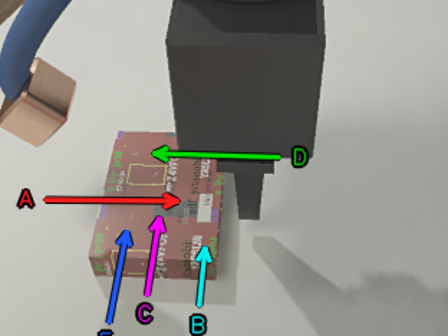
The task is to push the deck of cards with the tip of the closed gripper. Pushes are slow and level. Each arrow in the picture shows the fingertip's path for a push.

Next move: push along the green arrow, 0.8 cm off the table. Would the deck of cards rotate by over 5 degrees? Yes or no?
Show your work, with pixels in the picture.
The push goes from (278, 157) to (154, 153).
In the picture, it goes mostly left.
The center of mass is at (163, 201).
The push's line passes above the center of mass.
Pushing left, above the center of mass, turns it counterclockwise.
Answer: Yes
